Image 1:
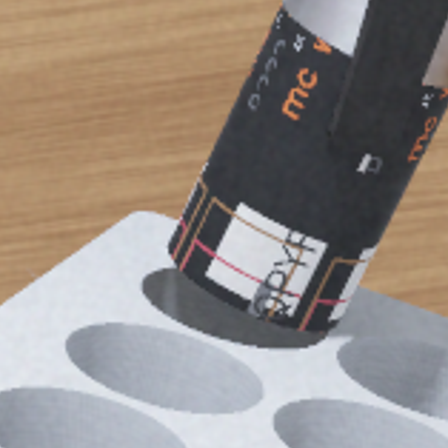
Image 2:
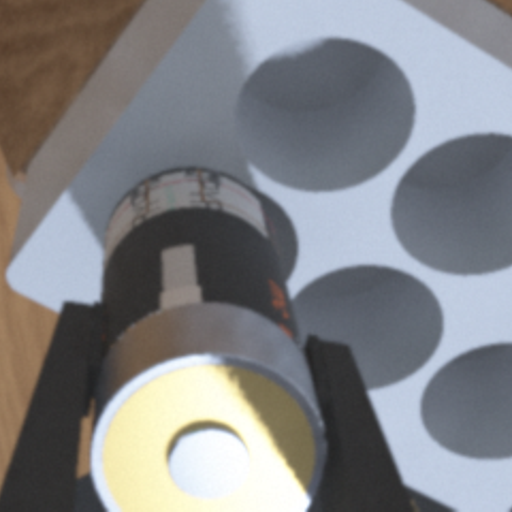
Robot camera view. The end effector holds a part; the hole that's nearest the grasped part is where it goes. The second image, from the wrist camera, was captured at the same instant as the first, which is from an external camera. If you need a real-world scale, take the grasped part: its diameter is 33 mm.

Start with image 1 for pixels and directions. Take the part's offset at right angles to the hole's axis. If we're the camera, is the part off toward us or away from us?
away from us
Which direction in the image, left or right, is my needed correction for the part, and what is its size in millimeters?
Left, 1.9 mm
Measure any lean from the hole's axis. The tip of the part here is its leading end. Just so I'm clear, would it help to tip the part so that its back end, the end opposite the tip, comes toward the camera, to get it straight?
Yes
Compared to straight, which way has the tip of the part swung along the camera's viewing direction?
Toward the camera
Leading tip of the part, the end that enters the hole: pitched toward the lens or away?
Toward the lens
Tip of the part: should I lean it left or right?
Right.
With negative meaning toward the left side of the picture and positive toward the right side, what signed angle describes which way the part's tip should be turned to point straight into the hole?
+10°
